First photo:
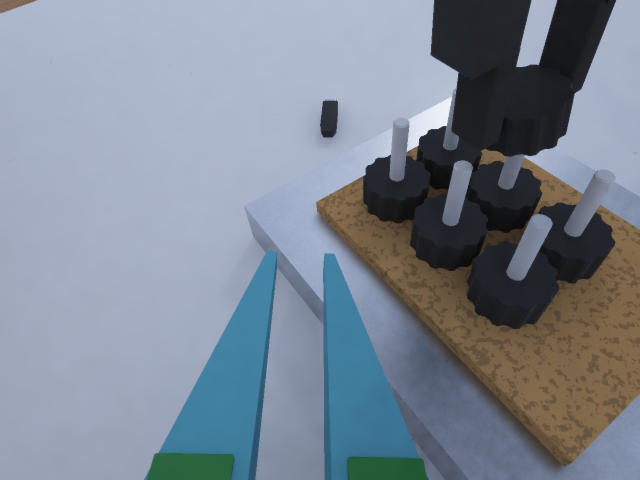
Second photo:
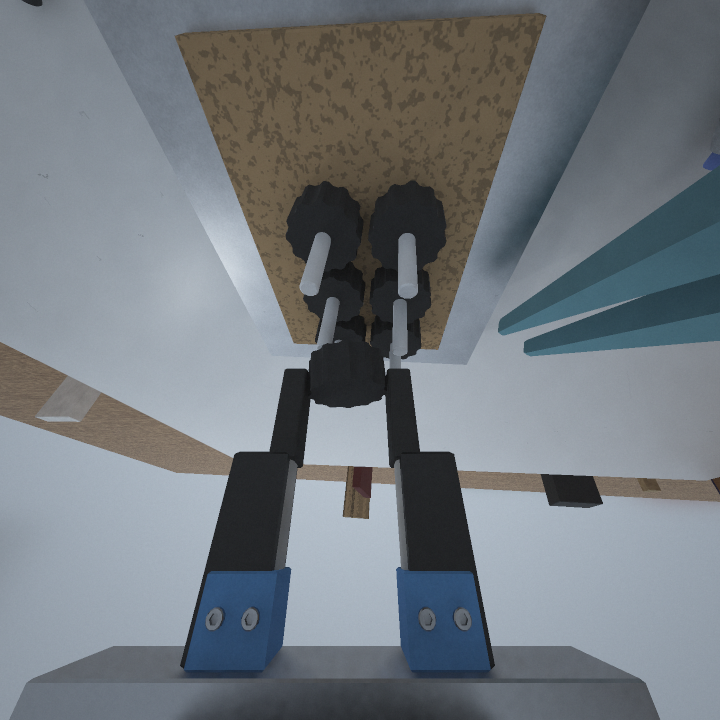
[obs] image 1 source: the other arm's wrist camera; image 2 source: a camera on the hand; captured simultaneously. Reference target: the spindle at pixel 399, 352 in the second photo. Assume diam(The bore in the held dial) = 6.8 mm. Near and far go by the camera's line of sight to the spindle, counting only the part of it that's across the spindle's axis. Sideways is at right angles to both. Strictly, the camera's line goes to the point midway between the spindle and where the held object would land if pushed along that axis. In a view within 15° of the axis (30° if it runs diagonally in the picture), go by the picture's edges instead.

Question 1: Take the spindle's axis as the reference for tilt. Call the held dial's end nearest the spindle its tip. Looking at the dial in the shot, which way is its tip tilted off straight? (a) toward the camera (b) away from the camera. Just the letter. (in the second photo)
a

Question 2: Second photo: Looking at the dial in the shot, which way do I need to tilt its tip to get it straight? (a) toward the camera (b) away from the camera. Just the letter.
b

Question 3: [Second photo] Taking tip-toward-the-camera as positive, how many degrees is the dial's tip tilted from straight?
6 degrees

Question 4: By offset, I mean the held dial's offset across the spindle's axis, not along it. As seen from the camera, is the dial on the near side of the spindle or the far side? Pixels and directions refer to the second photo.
near

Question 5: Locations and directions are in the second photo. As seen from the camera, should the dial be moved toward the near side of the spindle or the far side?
far

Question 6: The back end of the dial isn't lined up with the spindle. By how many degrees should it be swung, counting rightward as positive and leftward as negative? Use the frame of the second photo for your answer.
-9°

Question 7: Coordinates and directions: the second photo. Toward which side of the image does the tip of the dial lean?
Left

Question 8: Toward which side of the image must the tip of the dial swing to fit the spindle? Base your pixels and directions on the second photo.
Right

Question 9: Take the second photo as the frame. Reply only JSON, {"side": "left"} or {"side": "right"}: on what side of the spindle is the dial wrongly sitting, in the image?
{"side": "left"}
